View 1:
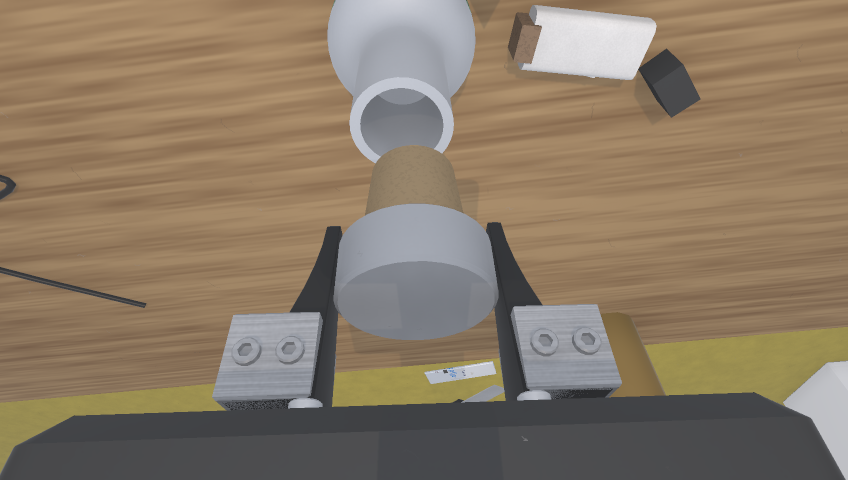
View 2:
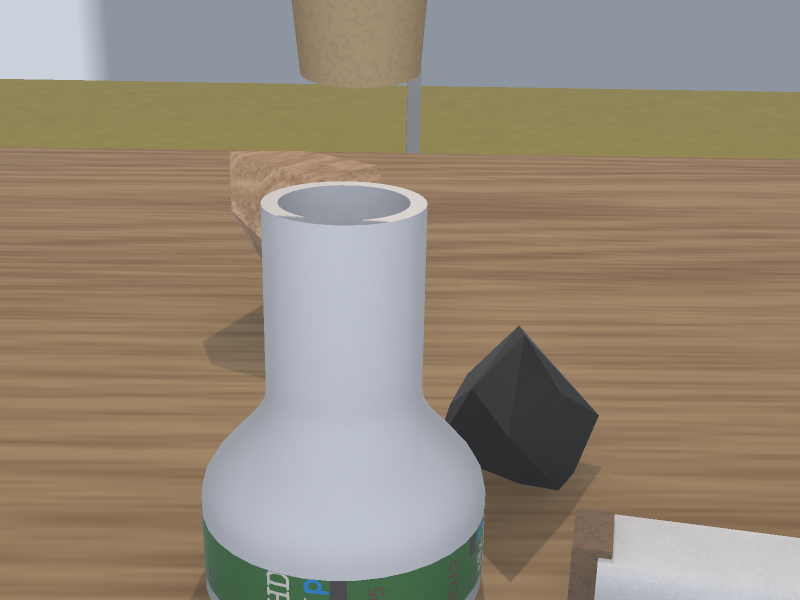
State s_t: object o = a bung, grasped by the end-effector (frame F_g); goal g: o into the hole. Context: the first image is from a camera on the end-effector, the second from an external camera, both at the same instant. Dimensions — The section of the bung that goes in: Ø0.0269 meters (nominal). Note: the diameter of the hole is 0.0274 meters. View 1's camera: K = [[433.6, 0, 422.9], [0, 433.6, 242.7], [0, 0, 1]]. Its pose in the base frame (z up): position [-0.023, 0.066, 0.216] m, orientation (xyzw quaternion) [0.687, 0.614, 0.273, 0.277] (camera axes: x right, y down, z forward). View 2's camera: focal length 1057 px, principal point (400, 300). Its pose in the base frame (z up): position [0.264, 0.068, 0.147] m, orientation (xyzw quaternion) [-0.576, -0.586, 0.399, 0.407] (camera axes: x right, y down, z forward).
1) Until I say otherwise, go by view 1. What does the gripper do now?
Tilt the bung's back end 7° towards the camera, pivoting on its leading end. Move the bung 0.3 cm left. Then guide it straight in.
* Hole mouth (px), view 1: (402, 127)
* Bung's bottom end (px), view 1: (413, 177)
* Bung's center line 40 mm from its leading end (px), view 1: (416, 298)
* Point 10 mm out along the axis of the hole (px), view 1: (402, 144)
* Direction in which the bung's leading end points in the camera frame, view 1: [-0.03, -0.79, 0.61]
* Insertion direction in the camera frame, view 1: [-0.03, -0.72, 0.70]
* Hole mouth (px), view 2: (344, 201)
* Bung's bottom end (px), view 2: (360, 71)
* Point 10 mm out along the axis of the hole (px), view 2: (344, 154)
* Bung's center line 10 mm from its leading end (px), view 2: (359, 20)
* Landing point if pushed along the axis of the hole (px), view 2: (359, 202)
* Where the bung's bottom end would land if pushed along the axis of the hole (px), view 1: (411, 128)
